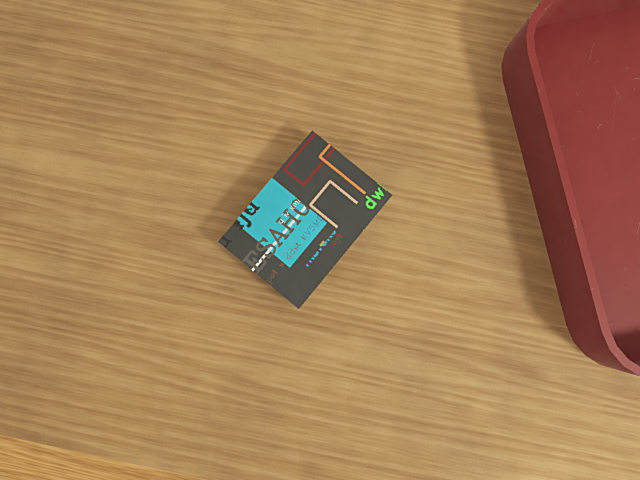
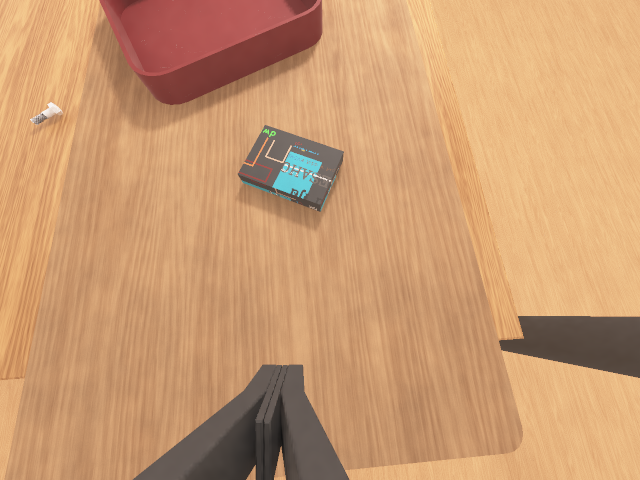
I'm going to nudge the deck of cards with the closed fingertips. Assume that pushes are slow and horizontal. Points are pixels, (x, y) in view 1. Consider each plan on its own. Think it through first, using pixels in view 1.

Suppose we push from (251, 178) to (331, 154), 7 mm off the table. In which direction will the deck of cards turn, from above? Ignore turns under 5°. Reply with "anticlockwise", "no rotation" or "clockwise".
Center of mass: (306, 220)
Looking along the push, its line passes 38 mm left of the center of mass.
Pushing on the left turns it clockwise.
Answer: clockwise

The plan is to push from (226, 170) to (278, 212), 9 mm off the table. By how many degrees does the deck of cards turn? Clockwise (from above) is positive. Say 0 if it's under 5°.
Center of mass: (306, 220)
Looking along the push, its line passes 8 mm right of the center of mass.
Pushing on the right turns it counterclockwise.
Answer: -15

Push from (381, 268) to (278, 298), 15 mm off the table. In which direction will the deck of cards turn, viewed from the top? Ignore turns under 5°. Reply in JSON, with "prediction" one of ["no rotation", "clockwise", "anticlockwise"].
Center of mass: (306, 220)
Looking along the push, its line passes 44 mm left of the center of mass.
Pushing on the left turns it clockwise.
Answer: {"prediction": "clockwise"}

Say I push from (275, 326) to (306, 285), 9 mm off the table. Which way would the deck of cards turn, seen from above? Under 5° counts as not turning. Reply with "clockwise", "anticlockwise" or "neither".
Center of mass: (306, 220)
Looking along the push, its line passes 27 mm right of the center of mass.
Pushing on the right turns it counterclockwise.
Answer: anticlockwise

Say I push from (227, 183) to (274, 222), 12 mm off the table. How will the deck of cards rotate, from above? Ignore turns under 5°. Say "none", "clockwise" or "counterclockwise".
Center of mass: (306, 220)
Looking along the push, its line passes 14 mm right of the center of mass.
Pushing on the right turns it counterclockwise.
Answer: counterclockwise

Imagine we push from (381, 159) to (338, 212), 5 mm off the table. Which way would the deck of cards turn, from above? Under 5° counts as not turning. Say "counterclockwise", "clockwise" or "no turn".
Center of mass: (306, 220)
Looking along the push, its line passes 13 mm left of the center of mass.
Pushing on the left turns it clockwise.
Answer: clockwise
